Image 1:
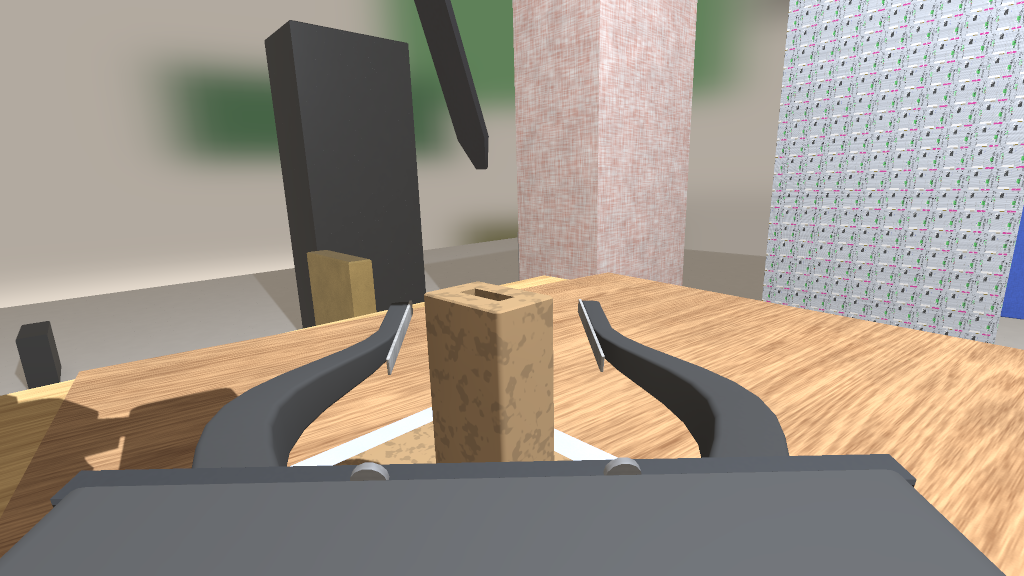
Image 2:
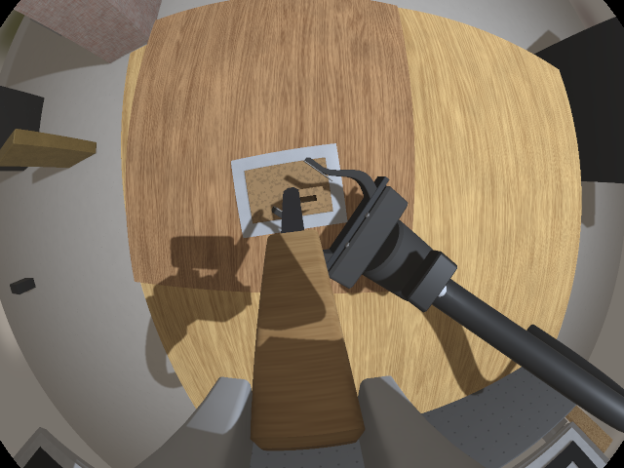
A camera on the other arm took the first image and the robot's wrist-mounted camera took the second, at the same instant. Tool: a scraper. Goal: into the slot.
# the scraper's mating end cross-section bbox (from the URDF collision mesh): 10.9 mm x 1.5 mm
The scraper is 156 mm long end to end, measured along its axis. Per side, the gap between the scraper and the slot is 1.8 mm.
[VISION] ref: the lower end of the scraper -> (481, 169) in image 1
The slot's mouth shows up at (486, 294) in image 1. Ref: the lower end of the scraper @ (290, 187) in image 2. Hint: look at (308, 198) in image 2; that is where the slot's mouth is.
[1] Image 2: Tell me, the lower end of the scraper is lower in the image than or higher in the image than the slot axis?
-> higher

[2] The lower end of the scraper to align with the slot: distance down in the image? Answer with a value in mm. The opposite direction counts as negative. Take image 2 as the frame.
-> 8.6

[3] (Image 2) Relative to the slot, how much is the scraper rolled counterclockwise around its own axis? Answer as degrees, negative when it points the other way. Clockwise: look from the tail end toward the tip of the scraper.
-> -2

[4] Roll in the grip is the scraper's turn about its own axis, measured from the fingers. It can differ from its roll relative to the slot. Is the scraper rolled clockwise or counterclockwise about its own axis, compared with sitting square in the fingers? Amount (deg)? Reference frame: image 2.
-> 6 degrees counterclockwise

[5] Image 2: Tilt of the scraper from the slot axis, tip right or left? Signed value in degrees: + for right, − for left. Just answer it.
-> -4

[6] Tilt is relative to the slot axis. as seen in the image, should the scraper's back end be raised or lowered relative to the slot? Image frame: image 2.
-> it should be raised.

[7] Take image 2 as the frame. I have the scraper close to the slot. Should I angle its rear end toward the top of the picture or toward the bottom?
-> Top

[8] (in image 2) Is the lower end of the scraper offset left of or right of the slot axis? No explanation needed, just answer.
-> left
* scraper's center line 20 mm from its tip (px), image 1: (458, 88)
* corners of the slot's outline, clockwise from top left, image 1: (459, 292), (475, 288), (514, 297), (499, 301)
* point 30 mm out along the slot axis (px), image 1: (480, 166)
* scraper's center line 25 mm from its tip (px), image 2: (291, 199)
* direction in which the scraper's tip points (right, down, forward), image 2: [-0.10, -0.48, 0.87]
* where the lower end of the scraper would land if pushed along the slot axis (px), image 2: (292, 189)
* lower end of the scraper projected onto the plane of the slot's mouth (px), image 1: (486, 281)

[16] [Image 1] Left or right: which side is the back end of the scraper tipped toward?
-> Left

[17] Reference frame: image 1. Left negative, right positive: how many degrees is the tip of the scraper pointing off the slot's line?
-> 14°
